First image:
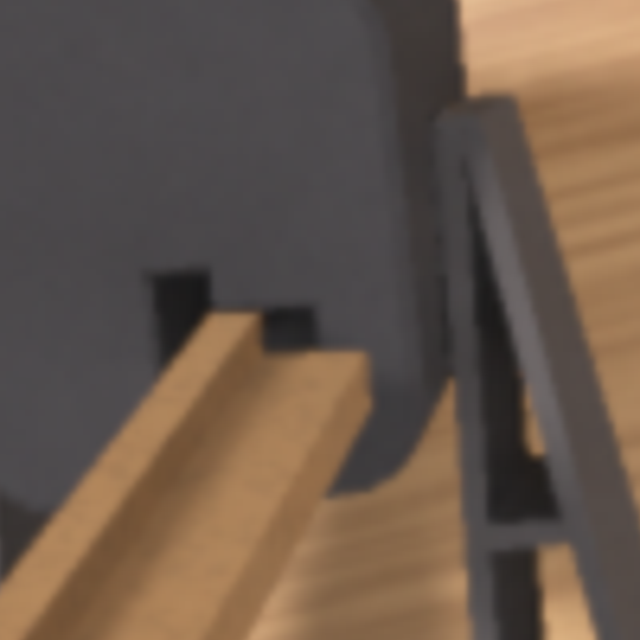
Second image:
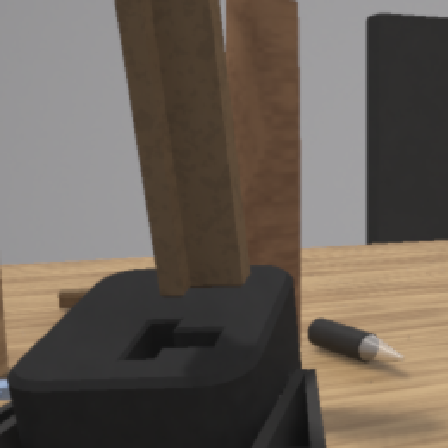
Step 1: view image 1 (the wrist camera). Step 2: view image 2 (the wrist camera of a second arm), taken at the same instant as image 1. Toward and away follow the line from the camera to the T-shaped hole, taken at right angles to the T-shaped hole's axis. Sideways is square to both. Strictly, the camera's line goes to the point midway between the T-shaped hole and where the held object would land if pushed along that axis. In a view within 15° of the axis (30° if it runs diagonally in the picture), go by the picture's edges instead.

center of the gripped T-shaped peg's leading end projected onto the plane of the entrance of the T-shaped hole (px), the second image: (217, 336)
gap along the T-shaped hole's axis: 8 mm
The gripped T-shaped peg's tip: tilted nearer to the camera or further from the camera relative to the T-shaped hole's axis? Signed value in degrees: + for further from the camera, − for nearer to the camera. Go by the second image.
0.7
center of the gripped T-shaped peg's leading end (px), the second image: (210, 282)
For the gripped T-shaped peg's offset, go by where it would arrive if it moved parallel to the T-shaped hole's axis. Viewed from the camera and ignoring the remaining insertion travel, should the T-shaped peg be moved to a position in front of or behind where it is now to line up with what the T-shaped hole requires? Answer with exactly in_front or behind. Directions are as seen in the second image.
behind
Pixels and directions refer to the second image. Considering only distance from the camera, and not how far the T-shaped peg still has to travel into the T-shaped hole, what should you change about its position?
Move it farther from the camera
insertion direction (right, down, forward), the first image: [0.00, -0.19, 0.98]
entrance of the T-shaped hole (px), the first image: (237, 348)
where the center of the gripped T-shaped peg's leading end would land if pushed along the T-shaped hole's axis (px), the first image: (318, 345)
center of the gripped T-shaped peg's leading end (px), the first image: (295, 380)
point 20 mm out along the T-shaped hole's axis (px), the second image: (154, 188)
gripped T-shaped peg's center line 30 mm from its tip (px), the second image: (178, 39)
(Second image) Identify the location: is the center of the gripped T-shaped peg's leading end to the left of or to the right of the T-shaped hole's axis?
right
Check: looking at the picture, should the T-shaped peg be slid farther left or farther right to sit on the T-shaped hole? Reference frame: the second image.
Farther left
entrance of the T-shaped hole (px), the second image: (176, 337)
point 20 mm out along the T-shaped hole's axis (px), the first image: (161, 448)
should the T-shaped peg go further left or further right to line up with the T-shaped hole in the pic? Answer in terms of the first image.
further left
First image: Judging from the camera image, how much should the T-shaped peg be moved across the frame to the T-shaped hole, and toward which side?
5 mm toward the left
